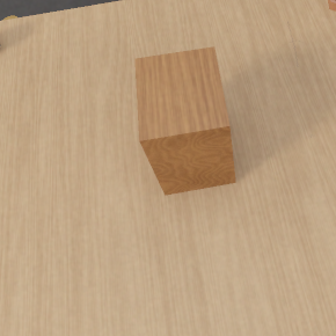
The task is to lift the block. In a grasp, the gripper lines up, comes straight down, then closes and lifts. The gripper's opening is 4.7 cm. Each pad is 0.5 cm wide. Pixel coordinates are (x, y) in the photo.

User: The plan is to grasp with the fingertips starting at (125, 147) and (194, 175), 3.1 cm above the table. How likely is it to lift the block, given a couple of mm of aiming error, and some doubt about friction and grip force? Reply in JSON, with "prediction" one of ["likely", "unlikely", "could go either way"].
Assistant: {"prediction": "unlikely"}
